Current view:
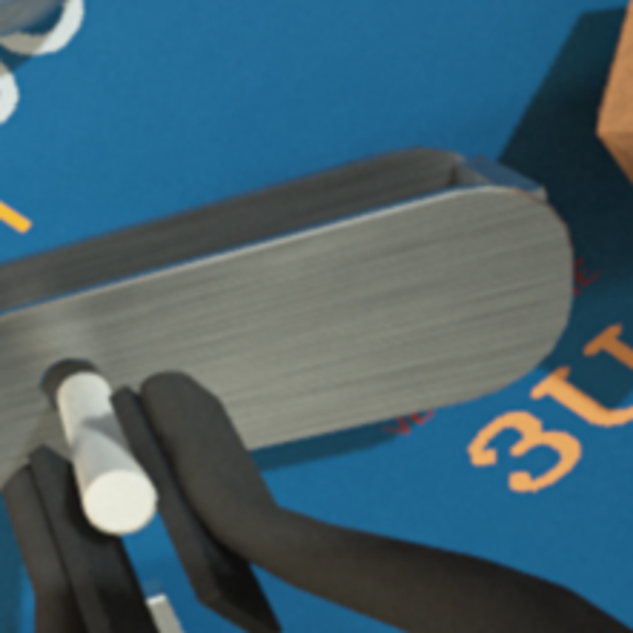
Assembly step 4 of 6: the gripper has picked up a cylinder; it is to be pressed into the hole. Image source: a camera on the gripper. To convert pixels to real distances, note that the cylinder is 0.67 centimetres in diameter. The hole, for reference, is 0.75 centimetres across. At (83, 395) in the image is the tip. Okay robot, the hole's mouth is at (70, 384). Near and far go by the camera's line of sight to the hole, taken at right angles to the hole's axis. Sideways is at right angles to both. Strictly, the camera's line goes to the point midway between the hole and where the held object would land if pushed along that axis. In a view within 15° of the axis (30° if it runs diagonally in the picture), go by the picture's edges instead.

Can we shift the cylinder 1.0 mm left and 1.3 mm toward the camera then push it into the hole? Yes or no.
No. Swing the cylinder's tail end 15.2° away from the camera, pivoting on its tip. Then make that move, and slide it straight in.
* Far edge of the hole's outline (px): (80, 405)
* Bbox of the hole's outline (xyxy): [42, 360, 99, 408]
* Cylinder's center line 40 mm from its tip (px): (112, 480)
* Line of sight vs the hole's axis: 28.3°
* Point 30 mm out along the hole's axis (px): (118, 495)
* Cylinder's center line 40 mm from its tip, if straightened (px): (156, 558)
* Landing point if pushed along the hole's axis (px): (81, 389)
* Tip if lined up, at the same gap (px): (73, 390)
